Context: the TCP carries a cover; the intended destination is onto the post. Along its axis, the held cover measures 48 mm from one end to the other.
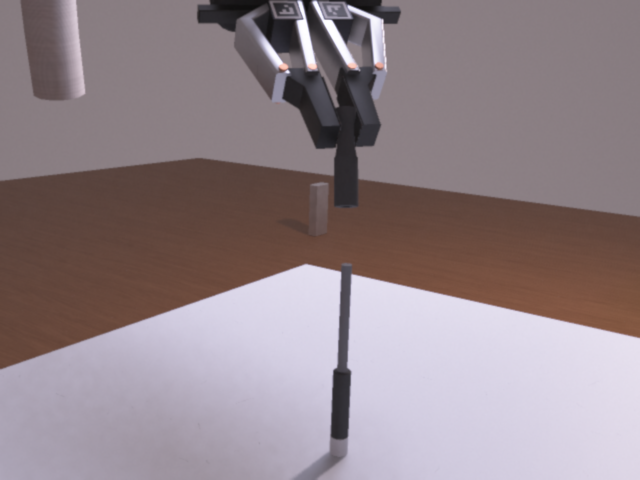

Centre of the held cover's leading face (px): (346, 206)
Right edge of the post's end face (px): (352, 264)
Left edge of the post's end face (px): (341, 264)
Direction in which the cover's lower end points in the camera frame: [0.00, 1.00, -0.06]
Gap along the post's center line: 28.0 mm
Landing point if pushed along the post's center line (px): (343, 262)
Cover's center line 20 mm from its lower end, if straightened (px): (347, 165)
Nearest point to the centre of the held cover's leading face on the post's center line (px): (349, 208)
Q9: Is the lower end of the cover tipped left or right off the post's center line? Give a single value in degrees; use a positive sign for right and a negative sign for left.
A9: 3
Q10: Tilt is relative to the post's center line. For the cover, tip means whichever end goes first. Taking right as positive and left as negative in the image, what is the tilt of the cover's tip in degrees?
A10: 3°
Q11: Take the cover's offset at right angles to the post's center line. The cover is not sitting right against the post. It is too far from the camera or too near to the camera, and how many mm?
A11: Too far from the camera, by 3.8 mm.
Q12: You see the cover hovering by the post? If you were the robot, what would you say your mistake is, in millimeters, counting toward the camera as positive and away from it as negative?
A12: -3.8 mm
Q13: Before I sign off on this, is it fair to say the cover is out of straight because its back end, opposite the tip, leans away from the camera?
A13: Yes
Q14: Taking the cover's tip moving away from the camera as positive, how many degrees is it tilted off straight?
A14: -17°
